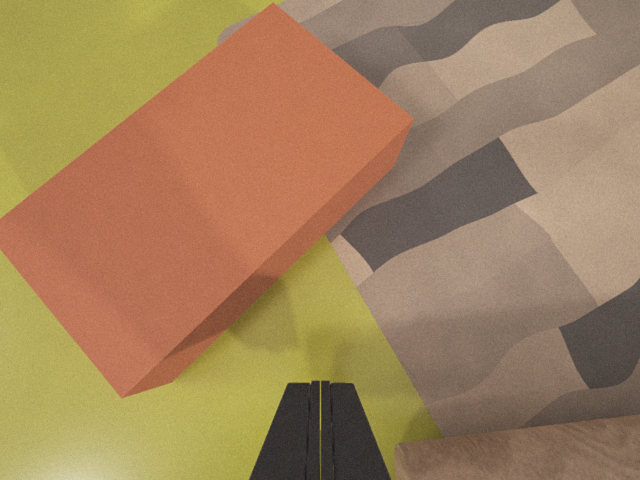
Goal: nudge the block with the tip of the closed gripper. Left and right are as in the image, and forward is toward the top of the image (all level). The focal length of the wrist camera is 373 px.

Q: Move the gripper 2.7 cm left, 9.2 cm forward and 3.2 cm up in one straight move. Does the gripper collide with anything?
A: Yes.

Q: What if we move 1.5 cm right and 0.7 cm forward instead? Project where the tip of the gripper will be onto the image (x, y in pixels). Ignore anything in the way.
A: [374, 380]
